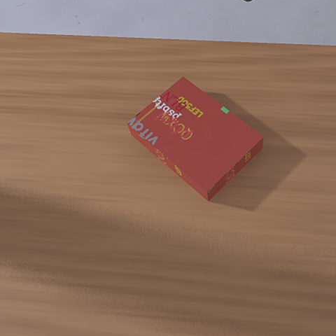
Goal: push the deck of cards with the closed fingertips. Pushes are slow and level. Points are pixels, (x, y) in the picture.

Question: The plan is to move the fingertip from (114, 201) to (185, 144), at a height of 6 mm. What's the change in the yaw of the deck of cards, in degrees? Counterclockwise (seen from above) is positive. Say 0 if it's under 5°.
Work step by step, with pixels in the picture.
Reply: In the picture, it goes mostly right.
The center of mass is at (195, 135).
The push's line passes through the center of mass.
Pushing right, through the center of mass, slides it with almost no turn.
Answer: 0
